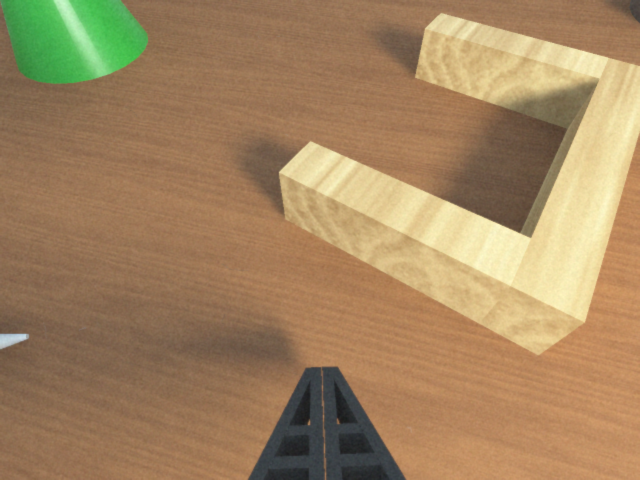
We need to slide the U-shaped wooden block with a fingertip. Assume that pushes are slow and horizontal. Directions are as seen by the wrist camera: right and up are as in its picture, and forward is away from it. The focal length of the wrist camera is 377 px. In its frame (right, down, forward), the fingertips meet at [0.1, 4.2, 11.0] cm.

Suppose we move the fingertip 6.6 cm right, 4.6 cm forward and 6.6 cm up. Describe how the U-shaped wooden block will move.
It slides along with almost no turn.
